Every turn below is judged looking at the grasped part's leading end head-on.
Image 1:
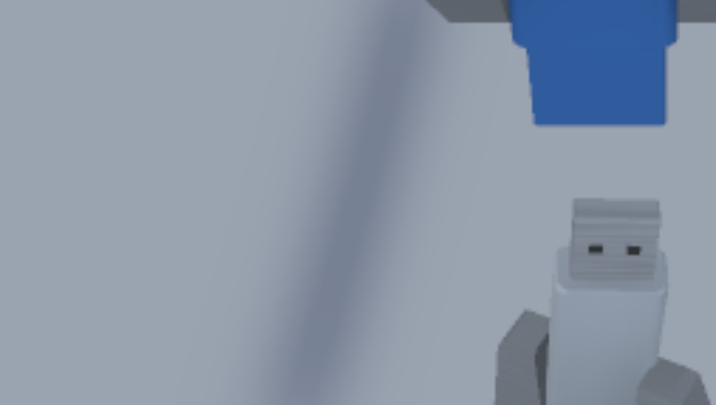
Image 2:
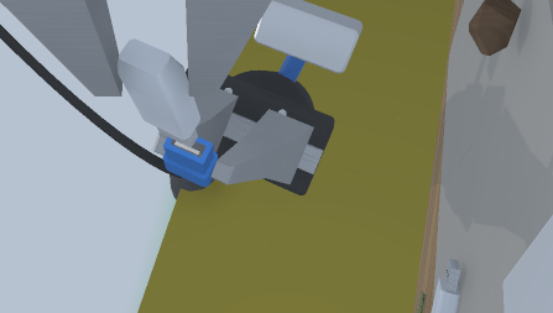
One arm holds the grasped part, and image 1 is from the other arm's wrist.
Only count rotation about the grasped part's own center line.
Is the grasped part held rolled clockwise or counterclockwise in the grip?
Counterclockwise

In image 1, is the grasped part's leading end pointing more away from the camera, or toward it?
Toward
